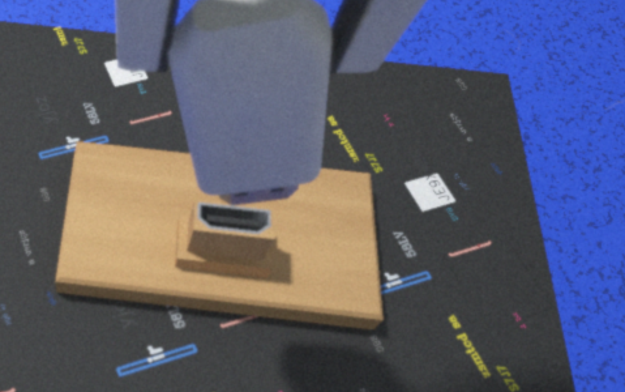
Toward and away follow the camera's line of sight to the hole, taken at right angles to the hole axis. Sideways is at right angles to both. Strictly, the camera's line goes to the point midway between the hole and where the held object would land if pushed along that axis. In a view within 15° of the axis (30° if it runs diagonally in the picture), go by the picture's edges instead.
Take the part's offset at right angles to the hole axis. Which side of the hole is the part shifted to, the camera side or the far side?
The camera side, 9 mm.

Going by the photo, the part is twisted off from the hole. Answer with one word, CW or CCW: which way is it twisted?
CCW

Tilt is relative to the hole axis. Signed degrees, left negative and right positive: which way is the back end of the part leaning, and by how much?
-12°

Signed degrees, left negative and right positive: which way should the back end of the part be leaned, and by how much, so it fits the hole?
+12°

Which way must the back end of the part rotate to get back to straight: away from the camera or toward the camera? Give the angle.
Away from the camera, 10°
